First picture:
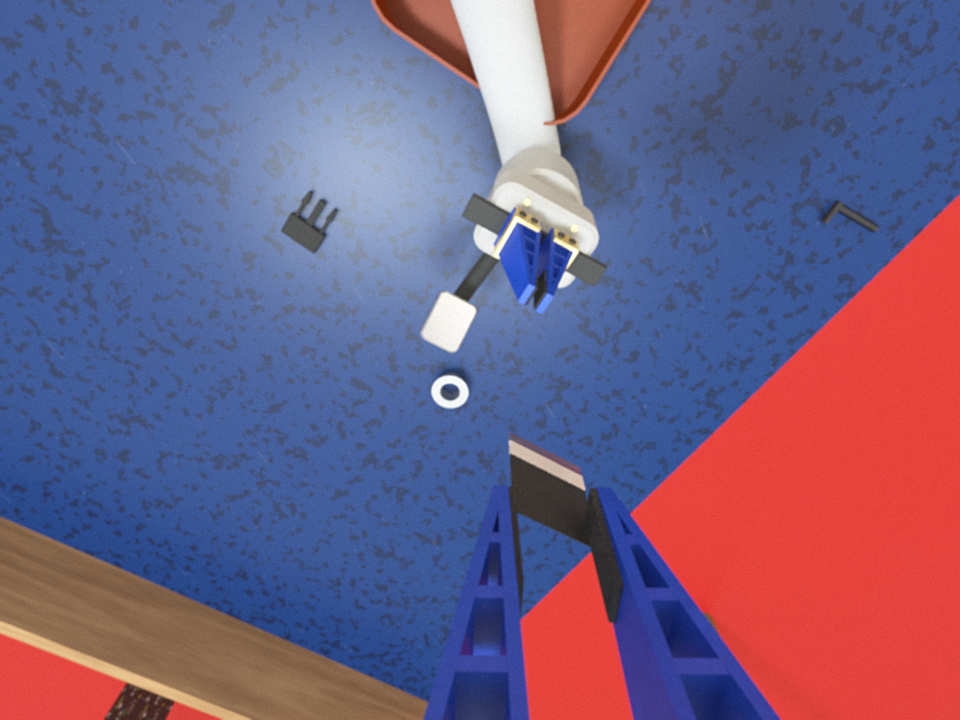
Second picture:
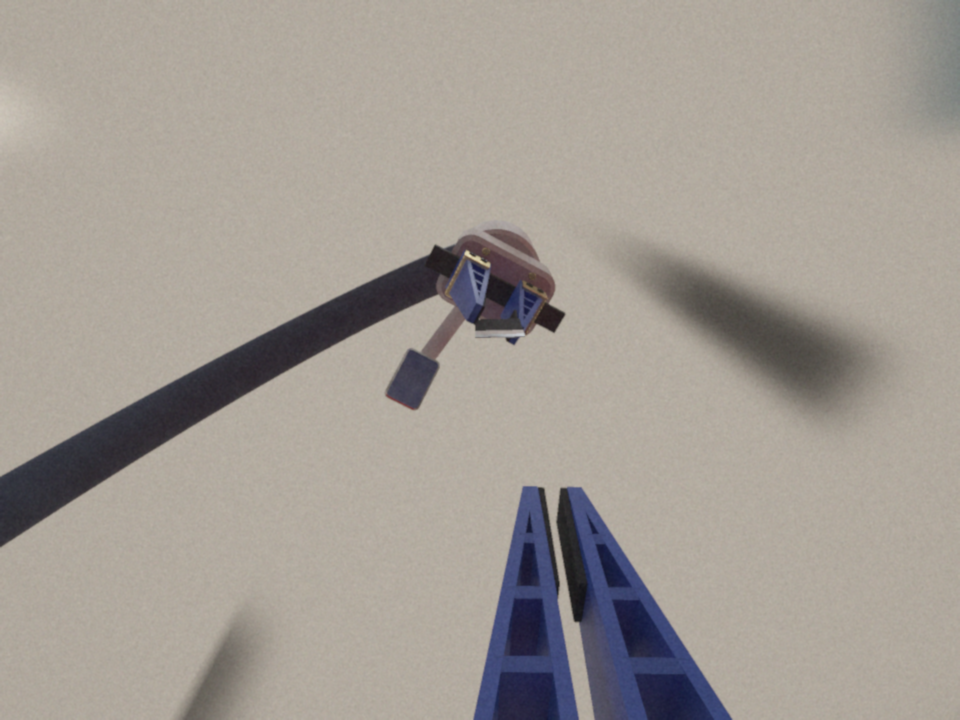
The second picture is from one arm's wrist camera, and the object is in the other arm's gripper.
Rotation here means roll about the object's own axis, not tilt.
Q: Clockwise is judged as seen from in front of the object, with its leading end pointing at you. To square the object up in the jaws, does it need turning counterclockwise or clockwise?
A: Clockwise
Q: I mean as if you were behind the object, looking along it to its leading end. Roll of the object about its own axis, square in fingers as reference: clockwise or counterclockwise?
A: Clockwise
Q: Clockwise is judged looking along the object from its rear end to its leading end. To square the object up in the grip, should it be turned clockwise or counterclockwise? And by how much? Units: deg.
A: 29° counterclockwise
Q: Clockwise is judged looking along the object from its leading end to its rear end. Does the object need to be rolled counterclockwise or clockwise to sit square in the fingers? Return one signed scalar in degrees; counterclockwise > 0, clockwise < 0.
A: -29
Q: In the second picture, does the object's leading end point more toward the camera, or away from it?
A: Toward
